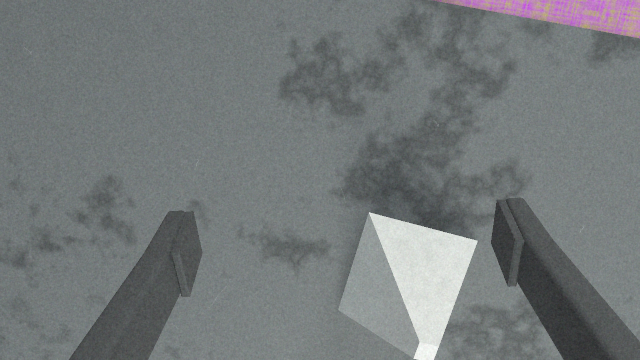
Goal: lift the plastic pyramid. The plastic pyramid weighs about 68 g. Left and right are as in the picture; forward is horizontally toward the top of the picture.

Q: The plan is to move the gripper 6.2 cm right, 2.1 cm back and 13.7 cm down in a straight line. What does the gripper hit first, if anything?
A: The table
